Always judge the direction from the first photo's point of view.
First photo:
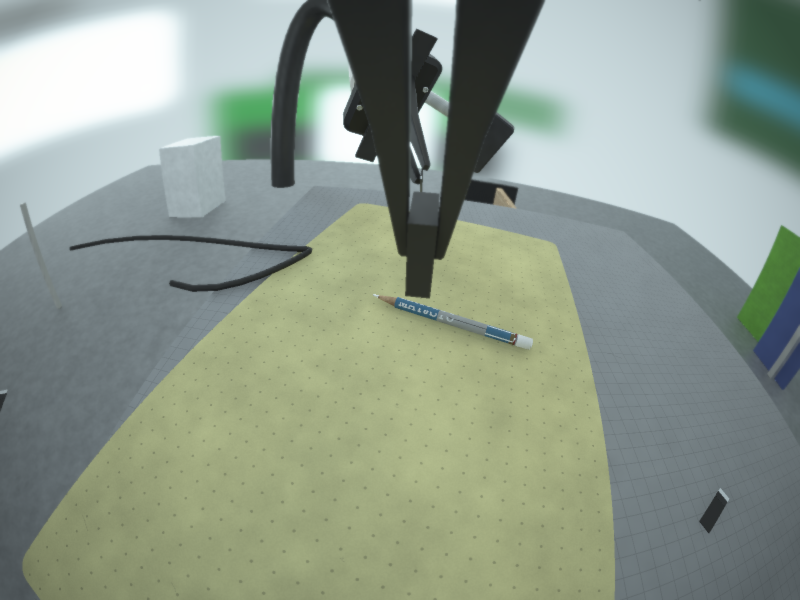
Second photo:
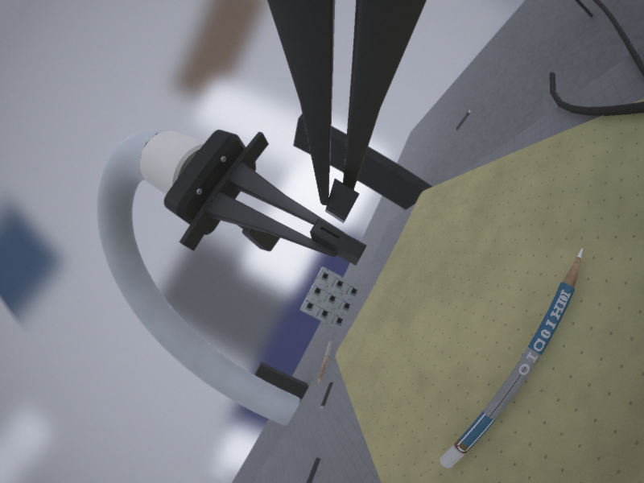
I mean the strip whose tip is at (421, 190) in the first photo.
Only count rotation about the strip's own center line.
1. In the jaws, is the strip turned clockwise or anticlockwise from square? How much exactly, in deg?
27° anticlockwise
